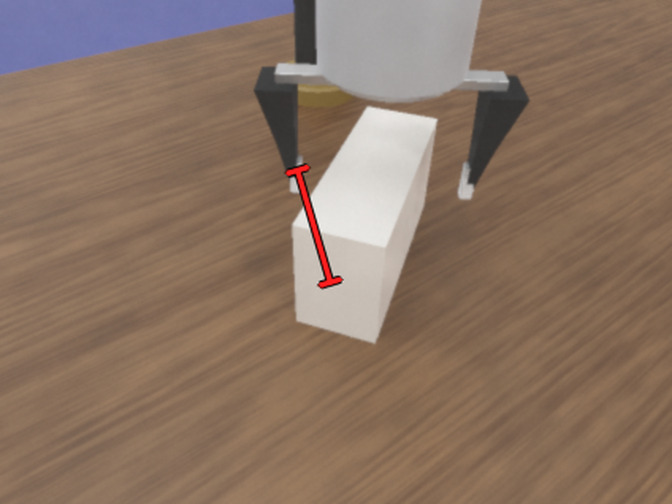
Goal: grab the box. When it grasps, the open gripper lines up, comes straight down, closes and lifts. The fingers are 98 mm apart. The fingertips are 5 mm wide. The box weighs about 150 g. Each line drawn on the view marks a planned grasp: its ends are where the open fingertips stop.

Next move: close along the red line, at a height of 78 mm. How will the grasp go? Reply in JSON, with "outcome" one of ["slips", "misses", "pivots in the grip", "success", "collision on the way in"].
{"outcome": "slips"}
